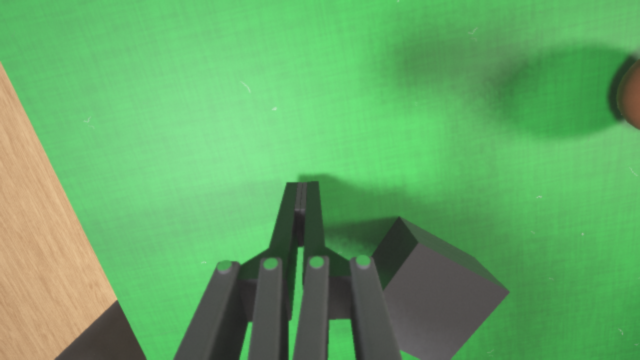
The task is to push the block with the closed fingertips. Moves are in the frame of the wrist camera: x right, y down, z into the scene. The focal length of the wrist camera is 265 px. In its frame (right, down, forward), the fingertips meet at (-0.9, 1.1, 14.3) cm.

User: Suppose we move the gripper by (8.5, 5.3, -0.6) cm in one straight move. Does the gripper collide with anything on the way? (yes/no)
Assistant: yes
